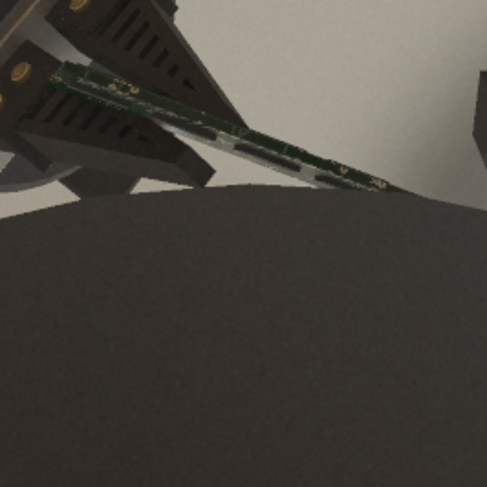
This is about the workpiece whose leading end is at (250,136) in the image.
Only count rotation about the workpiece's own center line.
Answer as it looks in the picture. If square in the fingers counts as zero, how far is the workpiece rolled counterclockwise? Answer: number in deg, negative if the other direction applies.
18
